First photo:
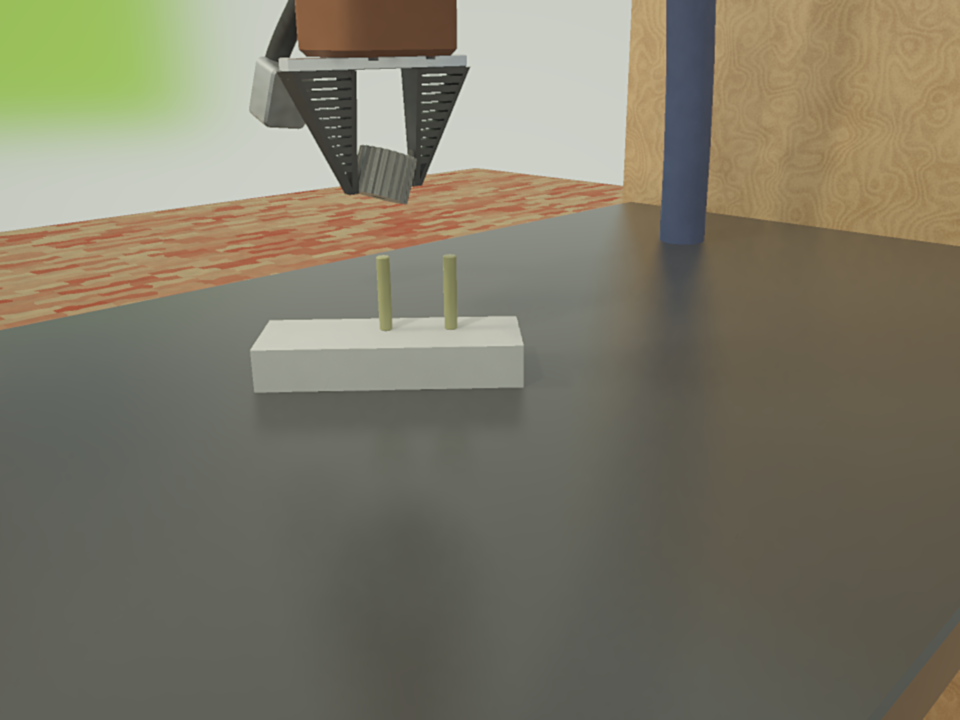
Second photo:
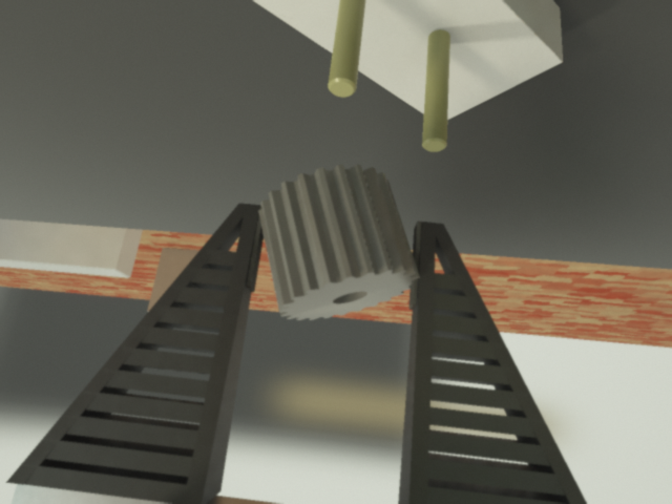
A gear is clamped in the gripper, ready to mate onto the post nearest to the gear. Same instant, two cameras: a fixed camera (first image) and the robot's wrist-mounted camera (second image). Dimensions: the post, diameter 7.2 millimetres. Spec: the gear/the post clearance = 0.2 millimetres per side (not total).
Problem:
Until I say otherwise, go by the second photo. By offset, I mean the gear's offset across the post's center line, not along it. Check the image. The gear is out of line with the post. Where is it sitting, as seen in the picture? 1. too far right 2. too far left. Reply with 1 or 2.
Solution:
2
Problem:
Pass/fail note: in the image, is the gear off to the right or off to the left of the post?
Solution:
Off to the left
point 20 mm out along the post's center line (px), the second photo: (333, 158)
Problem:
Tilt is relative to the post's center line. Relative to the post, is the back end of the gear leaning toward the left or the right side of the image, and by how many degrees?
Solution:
Toward the right side, 20 degrees
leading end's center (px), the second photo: (324, 201)
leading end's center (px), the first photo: (378, 197)
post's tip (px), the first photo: (382, 256)
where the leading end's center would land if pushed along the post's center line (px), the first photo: (381, 256)
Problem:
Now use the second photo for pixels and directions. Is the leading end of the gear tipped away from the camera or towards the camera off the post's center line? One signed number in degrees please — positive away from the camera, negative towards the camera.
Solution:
4
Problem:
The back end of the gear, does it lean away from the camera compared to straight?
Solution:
No
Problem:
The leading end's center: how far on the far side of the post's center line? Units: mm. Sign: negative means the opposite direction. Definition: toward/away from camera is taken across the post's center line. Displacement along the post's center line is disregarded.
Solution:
0
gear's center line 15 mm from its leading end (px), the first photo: (384, 169)
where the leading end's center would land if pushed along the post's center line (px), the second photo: (339, 88)
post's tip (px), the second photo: (341, 89)
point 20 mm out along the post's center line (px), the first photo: (381, 219)
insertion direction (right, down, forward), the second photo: [0.11, -0.94, 0.31]
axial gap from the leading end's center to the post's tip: 32 mm
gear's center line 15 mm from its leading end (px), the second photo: (340, 261)
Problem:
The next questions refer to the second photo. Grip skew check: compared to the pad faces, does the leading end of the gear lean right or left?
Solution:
left
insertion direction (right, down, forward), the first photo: [0.01, 0.94, 0.34]
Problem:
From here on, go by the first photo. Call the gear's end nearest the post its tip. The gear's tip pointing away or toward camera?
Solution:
toward
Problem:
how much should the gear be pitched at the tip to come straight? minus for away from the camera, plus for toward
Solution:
-13°
